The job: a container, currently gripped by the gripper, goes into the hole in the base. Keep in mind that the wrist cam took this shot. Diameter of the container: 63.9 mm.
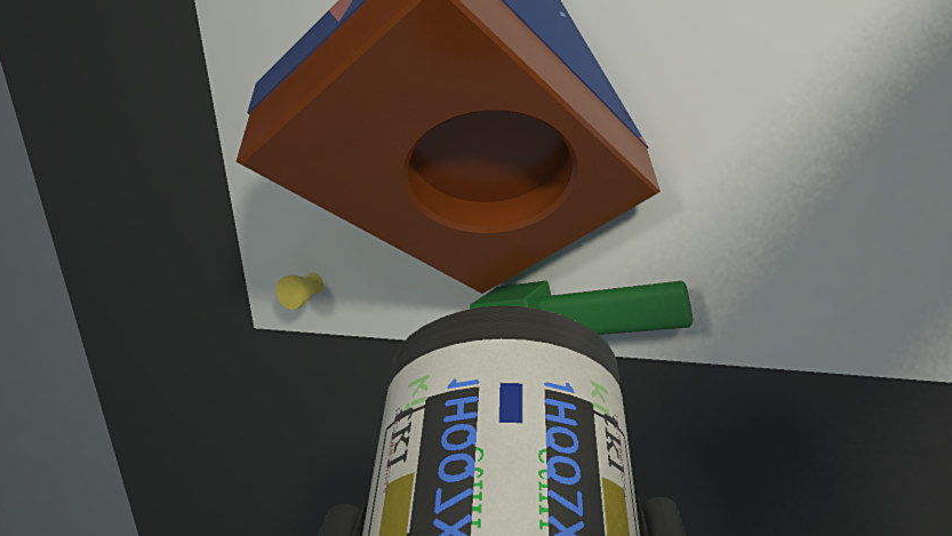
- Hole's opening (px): (491, 178)
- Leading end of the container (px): (505, 370)
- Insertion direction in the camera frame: [-0.11, -0.77, 0.63]
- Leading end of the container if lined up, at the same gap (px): (510, 394)

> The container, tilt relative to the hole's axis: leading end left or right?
Right

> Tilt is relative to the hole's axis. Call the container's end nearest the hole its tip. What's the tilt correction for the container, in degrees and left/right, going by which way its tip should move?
5° left

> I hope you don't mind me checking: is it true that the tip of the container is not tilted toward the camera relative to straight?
Yes

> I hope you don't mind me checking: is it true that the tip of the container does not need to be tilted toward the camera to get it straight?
No

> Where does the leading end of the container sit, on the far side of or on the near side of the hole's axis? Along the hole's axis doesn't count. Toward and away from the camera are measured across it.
Near side

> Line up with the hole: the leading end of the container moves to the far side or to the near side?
Far side
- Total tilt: 8°
